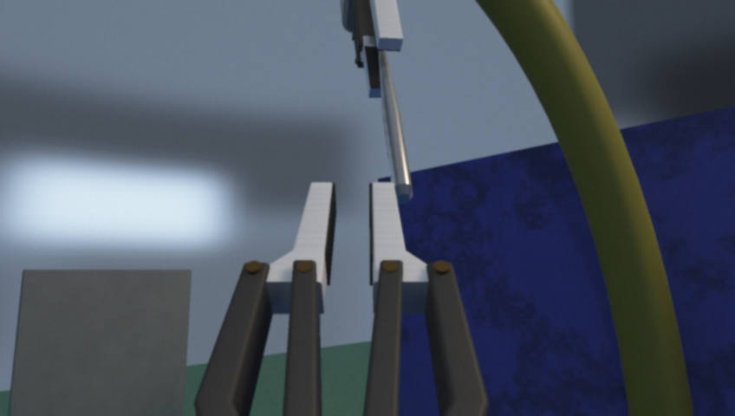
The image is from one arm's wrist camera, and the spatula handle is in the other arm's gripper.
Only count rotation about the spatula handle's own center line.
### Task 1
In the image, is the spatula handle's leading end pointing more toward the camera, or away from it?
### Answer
toward

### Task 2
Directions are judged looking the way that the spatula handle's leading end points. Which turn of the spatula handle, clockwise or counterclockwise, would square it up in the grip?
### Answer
counterclockwise
